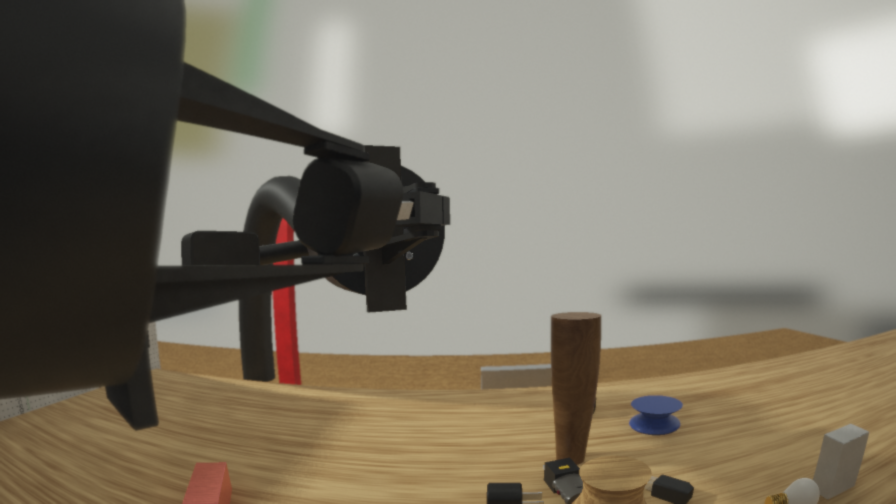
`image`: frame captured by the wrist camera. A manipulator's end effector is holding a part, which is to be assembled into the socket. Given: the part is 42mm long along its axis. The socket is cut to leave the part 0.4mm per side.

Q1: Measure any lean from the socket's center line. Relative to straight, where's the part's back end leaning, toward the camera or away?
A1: It's leaning toward the camera.
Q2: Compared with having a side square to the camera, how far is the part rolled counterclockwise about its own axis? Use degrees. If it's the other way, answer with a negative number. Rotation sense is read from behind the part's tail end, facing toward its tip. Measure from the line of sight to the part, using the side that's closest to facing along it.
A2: -20
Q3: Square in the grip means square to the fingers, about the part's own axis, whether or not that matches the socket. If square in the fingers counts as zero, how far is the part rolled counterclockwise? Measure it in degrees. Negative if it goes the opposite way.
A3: -23
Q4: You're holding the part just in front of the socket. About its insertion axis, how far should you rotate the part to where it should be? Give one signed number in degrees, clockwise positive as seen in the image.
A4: -23°
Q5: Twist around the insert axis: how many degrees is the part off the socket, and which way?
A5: 23°, clockwise
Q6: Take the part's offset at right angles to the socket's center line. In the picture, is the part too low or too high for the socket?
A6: It's too high in the picture.
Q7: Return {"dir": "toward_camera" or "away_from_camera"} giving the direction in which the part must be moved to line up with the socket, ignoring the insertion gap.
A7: {"dir": "away_from_camera"}
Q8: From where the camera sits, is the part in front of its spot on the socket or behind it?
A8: in front
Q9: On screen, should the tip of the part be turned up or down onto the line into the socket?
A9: down
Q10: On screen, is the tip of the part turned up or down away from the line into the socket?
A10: up
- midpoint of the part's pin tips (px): [395, 204]
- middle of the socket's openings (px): [398, 208]
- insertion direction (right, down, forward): [0.47, -0.03, 0.88]
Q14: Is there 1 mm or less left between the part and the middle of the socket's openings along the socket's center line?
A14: no
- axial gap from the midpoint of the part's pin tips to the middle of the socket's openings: 7.5 mm
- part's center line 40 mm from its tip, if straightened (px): [317, 195]
